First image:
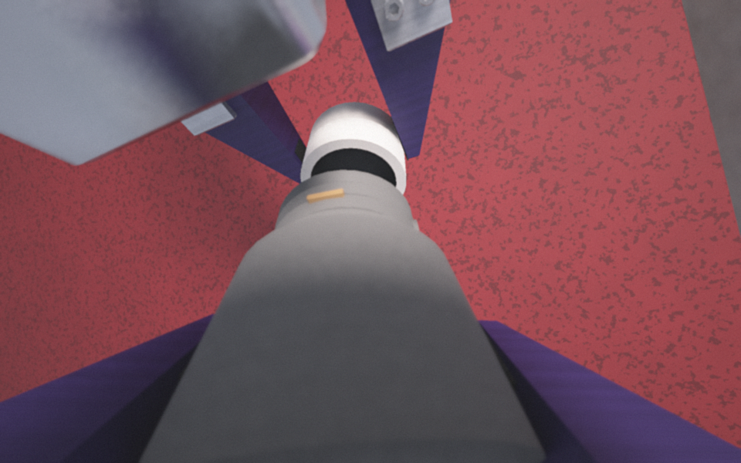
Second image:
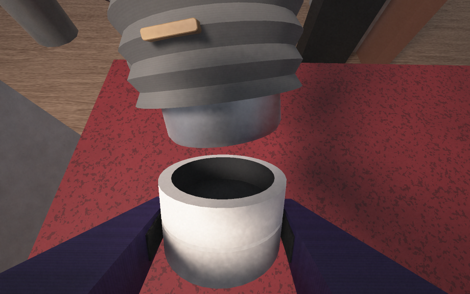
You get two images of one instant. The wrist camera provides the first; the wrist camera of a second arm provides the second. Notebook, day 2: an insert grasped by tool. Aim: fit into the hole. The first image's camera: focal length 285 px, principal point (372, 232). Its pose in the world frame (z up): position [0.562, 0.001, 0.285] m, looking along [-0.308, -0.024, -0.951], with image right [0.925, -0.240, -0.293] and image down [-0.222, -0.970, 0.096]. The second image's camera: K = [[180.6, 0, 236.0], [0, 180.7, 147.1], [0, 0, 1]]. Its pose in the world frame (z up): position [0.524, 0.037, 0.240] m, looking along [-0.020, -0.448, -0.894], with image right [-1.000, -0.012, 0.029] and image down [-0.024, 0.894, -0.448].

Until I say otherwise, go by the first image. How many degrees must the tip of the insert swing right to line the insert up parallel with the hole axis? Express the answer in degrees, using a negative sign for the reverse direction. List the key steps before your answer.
Tip at (346, 209)
50 mm back along its center line: (348, 360)
If it were straight, that would be at (330, 373)
The difference has a component of 15.9 px right
At about 4.67 px/mm, that's 15.9 / 4.67 = 3.4 mm
Its back end leans asin(3.4 / 50) = 4° that way, so its tip points left
So: 4

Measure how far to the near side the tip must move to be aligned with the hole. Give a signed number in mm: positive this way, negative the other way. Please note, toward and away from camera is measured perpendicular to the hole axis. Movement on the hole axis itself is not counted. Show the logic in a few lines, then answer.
The first image: tip at (346, 209), hole at (353, 184)
The second image: tip at (225, 128), hole at (223, 172)
Let g be the gap along the axis, d the offset away from the first image's camera, and s the offset to the right in the first image
s ≈ -1.7 mm
In the first image it looks 8.4 mm out along the axis: 0.68 g + 0.73 d + 0.01 s = 8.4
In the second image it looks 12.5 mm out along the axis: 0.92 g + 0.33 d + 0.21 s = 12.5
Solving: g = 14.8 mm, d = -2.2 mm
So: -2.2

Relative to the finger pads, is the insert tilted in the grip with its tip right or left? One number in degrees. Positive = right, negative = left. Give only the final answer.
-5

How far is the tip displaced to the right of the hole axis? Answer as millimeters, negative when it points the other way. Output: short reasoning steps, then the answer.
Tip at (346, 209), hole at (353, 184)
Gap along the axis ≈ 14.8 mm
Pushed straight in, it lands at (349, 179)
Its miss has a component of 4.7 px left
Scale that way ≈ 2.73 px/mm
Offset = 4.7 / 2.73 = 1.7 mm
So: -1.7

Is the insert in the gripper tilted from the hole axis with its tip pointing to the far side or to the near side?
far side

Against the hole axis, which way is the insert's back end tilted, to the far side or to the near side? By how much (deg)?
near side, 10°
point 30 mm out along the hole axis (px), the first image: (348, 251)
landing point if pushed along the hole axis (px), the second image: (224, 176)
